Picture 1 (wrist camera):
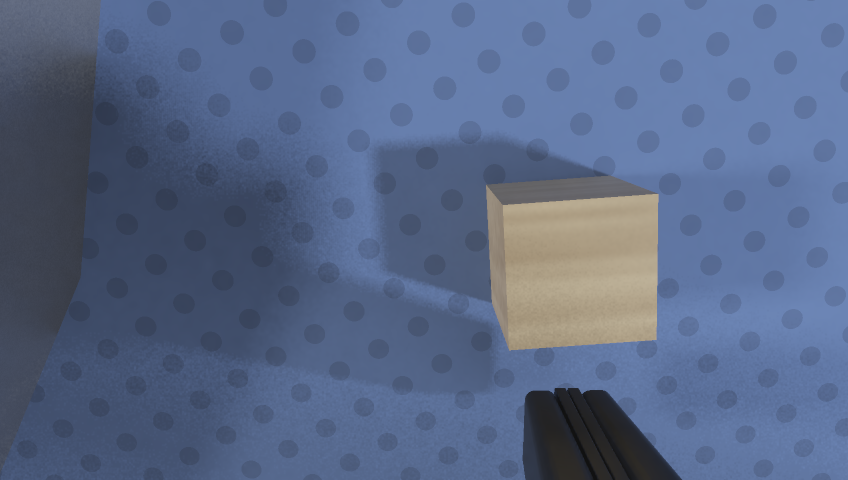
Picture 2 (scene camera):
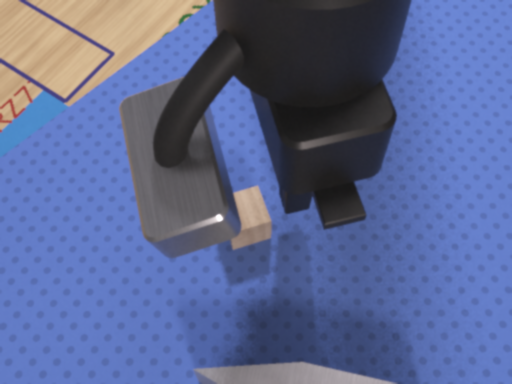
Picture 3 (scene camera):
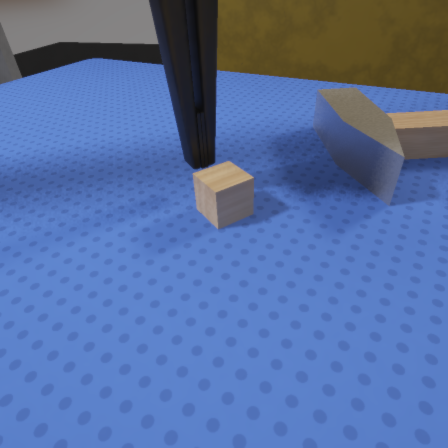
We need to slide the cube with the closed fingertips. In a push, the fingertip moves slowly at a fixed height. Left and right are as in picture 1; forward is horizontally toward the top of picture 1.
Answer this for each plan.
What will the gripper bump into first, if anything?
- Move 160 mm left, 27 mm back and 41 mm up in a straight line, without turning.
Nothing
